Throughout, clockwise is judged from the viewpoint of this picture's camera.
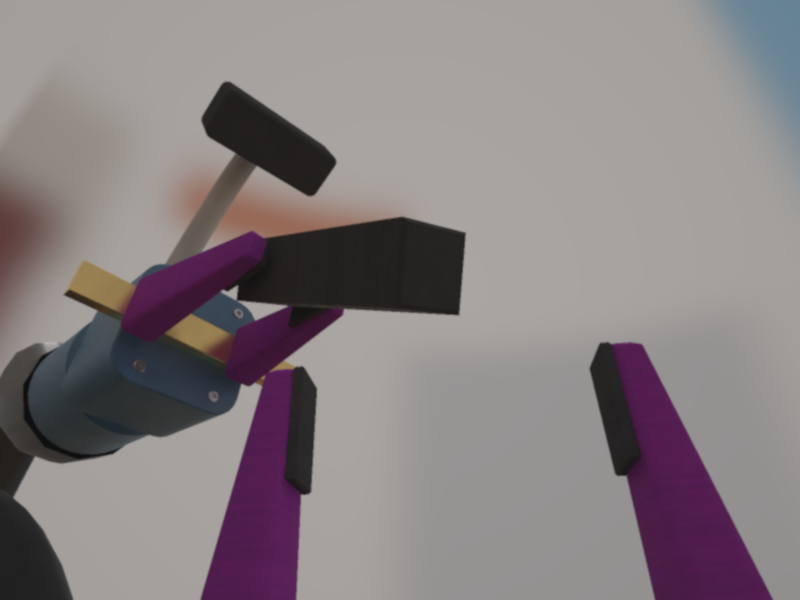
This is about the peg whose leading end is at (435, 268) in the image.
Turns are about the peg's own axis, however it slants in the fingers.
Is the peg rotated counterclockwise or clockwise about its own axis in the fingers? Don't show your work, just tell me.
Counterclockwise
